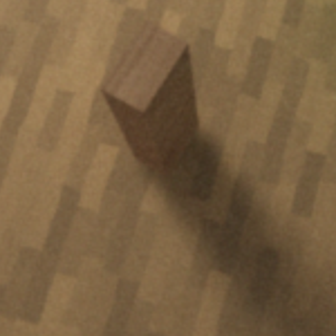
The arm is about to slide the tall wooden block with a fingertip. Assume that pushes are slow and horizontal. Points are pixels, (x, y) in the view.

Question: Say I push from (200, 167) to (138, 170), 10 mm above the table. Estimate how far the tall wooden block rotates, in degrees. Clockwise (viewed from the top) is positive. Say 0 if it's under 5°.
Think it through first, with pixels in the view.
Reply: In the view, it goes mostly left.
The center of mass is at (158, 110). Projected to the push's height, it's at (166, 137).
The push's line passes below the center of mass.
Pushing left, below the center of mass, turns it clockwise.
Answer: 42
